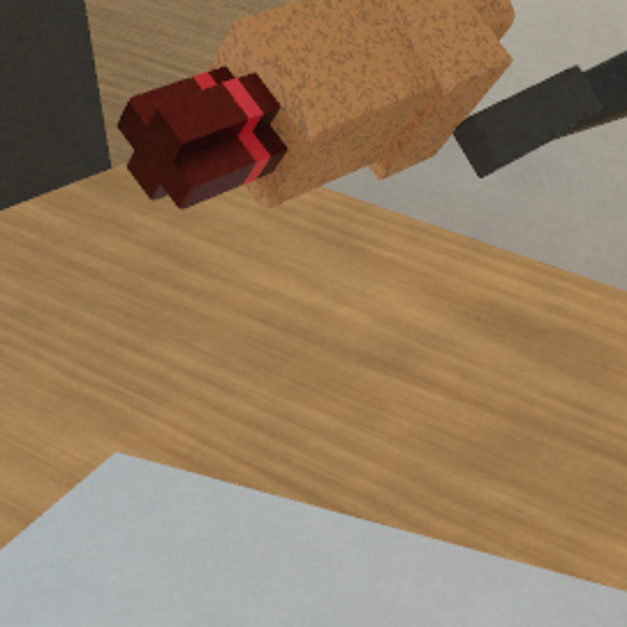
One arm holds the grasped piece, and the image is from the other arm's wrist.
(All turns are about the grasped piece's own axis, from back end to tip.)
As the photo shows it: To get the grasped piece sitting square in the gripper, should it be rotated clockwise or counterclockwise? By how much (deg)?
Clockwise, 10°
